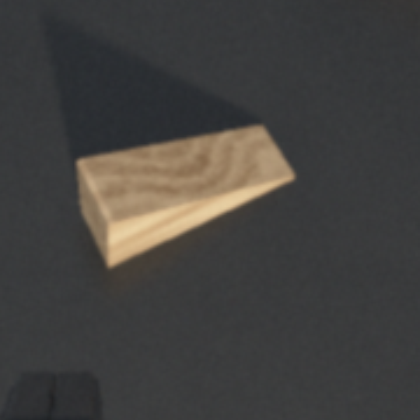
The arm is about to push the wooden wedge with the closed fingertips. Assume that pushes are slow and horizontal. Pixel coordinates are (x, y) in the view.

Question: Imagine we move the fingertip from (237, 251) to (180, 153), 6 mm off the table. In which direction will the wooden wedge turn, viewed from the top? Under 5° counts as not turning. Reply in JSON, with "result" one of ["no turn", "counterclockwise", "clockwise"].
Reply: {"result": "counterclockwise"}
